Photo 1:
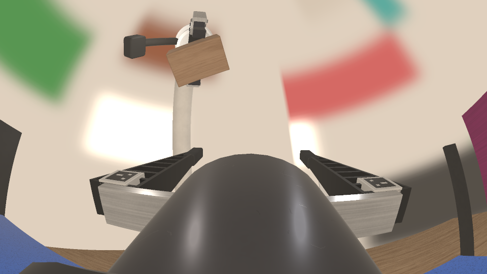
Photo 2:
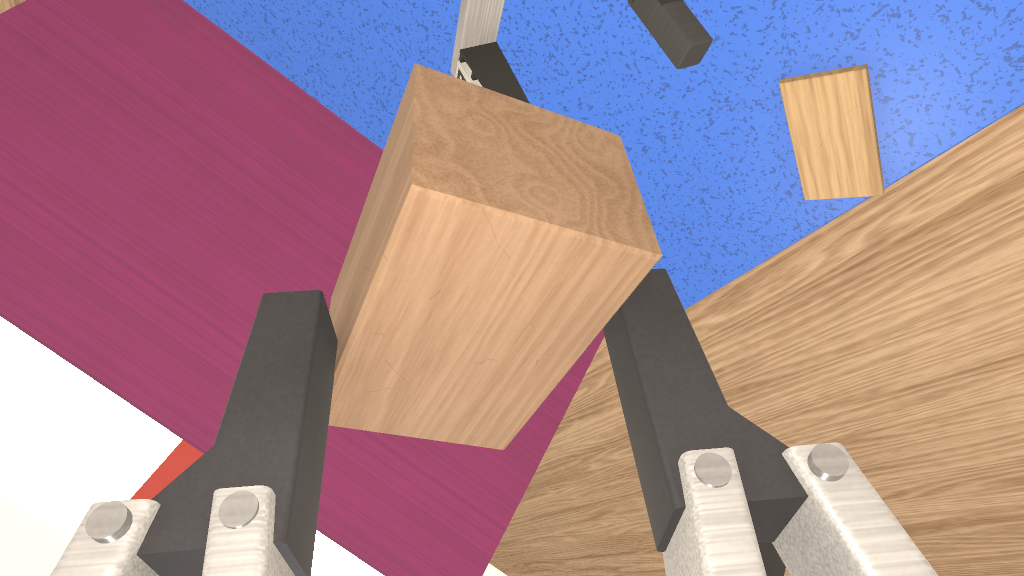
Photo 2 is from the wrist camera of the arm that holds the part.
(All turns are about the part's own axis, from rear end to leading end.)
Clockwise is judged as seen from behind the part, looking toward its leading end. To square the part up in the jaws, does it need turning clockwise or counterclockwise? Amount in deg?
Counterclockwise, 24°
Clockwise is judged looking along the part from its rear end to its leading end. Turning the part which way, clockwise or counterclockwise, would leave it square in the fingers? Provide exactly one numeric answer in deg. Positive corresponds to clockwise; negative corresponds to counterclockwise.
-24
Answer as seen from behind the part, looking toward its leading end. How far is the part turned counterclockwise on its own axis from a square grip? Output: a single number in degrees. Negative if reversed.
-24
